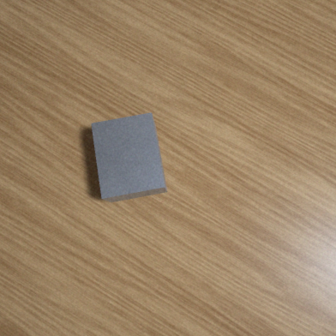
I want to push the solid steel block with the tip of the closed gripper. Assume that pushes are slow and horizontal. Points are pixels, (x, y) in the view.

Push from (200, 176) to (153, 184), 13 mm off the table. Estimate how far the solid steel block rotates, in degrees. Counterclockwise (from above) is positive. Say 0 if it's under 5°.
-33
